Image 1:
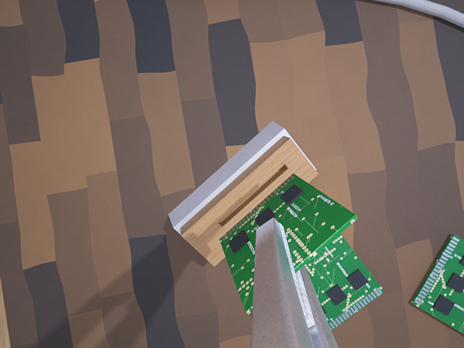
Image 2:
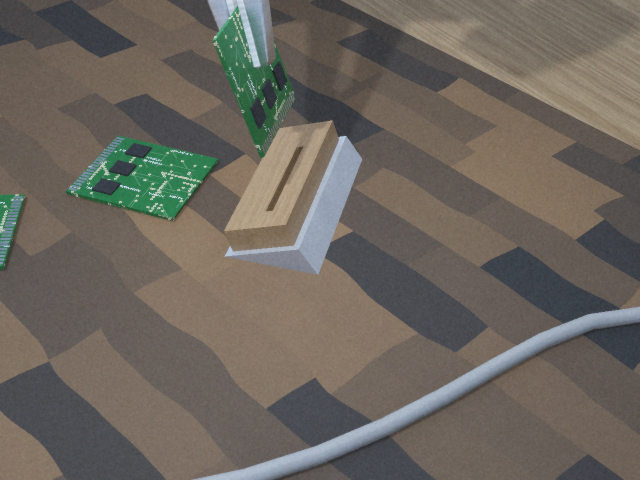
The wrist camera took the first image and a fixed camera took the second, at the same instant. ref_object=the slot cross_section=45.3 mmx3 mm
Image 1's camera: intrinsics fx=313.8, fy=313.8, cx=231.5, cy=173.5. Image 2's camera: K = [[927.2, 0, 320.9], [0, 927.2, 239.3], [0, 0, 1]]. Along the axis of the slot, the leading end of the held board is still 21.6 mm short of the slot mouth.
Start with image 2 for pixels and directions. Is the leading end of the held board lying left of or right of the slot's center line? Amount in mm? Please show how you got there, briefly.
Leading end at [278, 126], slot at [284, 176]
Gap along the axis ≈ 21.6 mm
Pushed straight in, it lands at [296, 172]
Its miss has a component of 12.1 px right
Scale that way ≈ 2.52 px/mm
Offset = 12.1 / 2.52 = 4.8 mm
Answer: right, 4.8 mm
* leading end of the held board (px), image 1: [257, 207]
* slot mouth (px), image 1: [253, 196]
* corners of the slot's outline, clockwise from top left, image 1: [218, 223], [284, 164], [288, 168], [222, 227]
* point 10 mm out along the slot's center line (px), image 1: [258, 202]
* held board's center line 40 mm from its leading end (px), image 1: [291, 251]
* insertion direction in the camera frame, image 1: [-0.20, -0.25, 0.95]
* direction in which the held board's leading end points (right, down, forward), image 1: [-0.20, -0.26, 0.94]
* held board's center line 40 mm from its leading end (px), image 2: [242, 32]
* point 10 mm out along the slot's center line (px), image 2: [276, 155]
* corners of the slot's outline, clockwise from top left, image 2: [296, 146], [303, 145], [272, 210], [265, 210]
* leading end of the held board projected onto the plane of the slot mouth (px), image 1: [245, 192]
